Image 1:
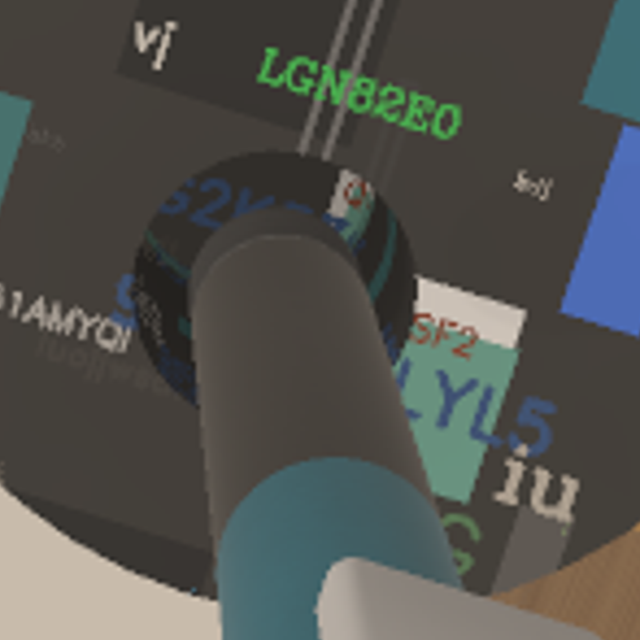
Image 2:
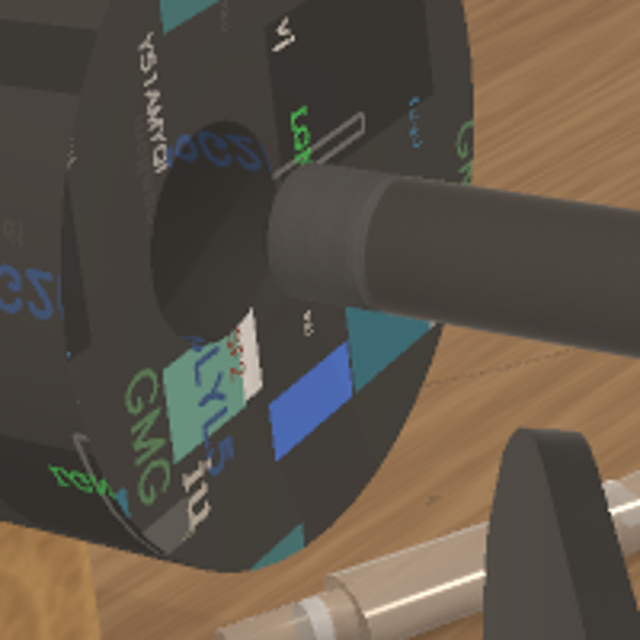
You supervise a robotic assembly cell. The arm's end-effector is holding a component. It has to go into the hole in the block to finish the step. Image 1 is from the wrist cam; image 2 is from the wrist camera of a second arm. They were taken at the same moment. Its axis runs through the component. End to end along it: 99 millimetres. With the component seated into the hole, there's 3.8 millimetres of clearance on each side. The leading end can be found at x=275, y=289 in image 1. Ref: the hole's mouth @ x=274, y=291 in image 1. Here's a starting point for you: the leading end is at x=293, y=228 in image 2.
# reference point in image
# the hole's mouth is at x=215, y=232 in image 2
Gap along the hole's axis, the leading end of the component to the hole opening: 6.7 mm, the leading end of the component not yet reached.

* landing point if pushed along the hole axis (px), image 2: x=224, y=217
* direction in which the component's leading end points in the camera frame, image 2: [-0.81, -0.08, 0.58]
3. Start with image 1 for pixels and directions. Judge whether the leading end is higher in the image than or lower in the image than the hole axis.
higher
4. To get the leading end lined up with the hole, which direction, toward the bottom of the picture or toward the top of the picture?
down
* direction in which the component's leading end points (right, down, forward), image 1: [0.02, -0.14, 0.99]
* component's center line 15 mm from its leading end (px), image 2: x=456, y=254
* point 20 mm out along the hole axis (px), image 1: x=288, y=367
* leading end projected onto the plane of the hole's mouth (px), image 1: x=270, y=266
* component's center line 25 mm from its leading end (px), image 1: x=296, y=391
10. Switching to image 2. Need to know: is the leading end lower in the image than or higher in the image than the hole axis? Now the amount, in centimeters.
higher, 0.1 cm
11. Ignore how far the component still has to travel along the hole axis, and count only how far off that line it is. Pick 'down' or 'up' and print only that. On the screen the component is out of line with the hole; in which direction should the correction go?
down
